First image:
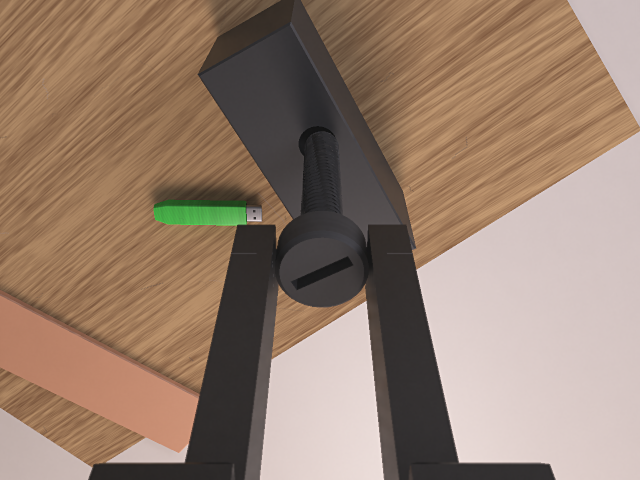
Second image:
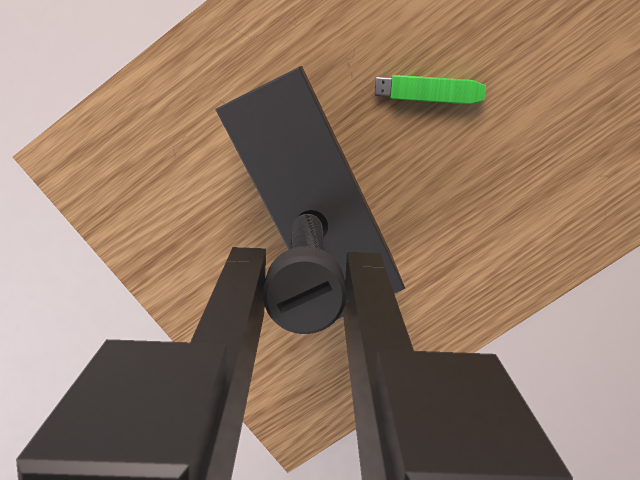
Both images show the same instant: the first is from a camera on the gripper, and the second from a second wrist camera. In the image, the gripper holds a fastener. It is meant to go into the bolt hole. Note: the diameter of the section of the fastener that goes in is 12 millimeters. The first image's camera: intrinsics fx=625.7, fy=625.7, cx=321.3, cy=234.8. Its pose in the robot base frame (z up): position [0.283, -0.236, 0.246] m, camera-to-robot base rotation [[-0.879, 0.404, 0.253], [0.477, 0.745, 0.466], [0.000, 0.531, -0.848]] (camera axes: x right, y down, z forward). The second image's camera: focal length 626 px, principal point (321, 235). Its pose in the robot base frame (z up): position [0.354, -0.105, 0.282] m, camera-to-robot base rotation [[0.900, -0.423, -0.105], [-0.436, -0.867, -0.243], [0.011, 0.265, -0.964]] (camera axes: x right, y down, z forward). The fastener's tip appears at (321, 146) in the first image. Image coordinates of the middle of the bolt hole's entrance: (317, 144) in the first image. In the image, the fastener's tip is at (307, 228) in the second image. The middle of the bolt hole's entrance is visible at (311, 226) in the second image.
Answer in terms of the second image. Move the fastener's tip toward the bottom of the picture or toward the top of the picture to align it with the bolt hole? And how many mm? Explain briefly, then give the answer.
Leading end at (307, 228), bolt hole at (311, 226)
Gap along the axis ≈ 2.2 mm
Pushed straight in, it lands at (307, 226)
Its miss has a component of 0.1 px toward the top of the picture
Scale that way ≈ 2.49 px/mm
Offset = 0.1 / 2.49 = 0.0 mm
Answer: 0.0 mm
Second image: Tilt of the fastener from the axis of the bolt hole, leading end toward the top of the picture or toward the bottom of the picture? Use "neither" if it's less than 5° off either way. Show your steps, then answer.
Leading end at (307, 228)
50 mm back along its center line: (305, 269)
If it were straight, that would be at (305, 269)
The difference has a component of 0.1 px toward the top of the picture
At about 3.08 px/mm, that's 0.1 / 3.08 = 0.0 mm
Its back end leans asin(0.0 / 50) = 0° that way
Answer: neither
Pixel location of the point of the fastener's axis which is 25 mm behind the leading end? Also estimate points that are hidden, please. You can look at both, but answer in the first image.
(321, 180)
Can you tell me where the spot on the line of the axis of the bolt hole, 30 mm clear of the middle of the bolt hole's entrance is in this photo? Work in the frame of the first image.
(317, 184)
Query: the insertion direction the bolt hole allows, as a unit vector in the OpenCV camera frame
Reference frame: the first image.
[0.00, -0.53, 0.85]
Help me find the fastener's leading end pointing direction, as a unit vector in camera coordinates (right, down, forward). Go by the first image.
[0.00, -0.53, 0.85]
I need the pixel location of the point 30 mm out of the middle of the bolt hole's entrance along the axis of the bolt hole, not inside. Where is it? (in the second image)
(310, 248)
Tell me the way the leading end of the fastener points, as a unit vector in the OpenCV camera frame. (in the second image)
[-0.01, -0.26, 0.96]
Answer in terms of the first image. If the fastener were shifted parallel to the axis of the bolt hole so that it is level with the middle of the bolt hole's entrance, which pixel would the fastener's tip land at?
(321, 144)
